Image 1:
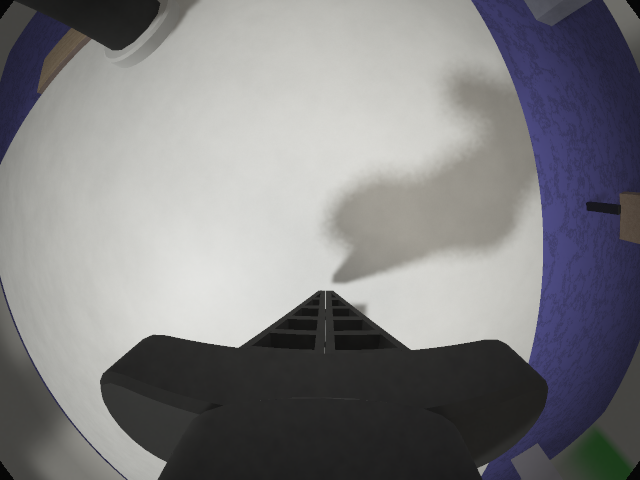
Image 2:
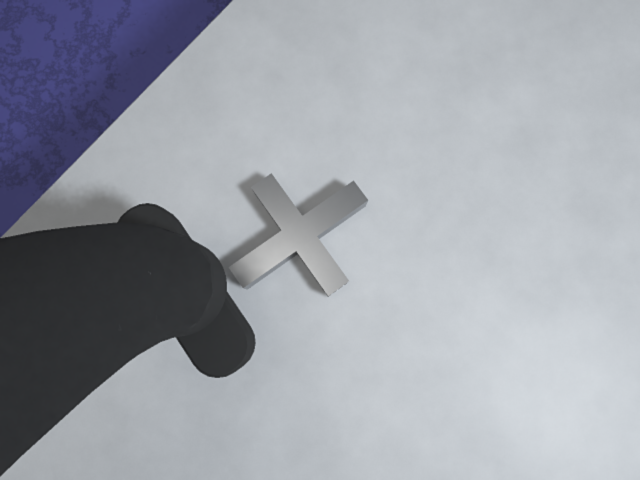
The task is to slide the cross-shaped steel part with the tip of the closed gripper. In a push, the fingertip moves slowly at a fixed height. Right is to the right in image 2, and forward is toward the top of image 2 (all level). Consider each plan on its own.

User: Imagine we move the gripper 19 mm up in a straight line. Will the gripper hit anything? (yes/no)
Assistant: no

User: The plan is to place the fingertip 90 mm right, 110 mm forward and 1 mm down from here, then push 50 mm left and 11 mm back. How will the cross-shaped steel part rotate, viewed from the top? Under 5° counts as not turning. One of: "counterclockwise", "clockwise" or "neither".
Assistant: counterclockwise

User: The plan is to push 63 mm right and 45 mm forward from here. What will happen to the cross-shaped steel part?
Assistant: It slides along with almost no turn.

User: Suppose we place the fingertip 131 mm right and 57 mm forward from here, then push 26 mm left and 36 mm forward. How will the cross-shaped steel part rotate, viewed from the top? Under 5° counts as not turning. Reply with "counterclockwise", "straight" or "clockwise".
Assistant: counterclockwise

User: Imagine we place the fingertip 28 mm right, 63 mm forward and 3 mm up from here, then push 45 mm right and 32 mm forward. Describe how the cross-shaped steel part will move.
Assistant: It slides, and turns clockwise by about 25° (seen from above).

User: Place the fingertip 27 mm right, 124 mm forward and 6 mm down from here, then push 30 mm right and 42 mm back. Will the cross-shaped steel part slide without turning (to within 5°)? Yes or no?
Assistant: Yes

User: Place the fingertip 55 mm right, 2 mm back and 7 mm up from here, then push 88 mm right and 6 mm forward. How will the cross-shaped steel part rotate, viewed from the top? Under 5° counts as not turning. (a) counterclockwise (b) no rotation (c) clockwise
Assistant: a

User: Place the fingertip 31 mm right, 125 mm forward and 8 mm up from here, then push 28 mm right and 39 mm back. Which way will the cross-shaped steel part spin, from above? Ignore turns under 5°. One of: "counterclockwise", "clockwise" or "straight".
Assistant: straight

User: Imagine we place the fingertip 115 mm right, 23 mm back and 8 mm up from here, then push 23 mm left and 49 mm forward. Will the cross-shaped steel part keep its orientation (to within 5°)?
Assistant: Yes.

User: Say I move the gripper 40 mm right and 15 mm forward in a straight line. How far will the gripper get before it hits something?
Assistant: About 21 mm
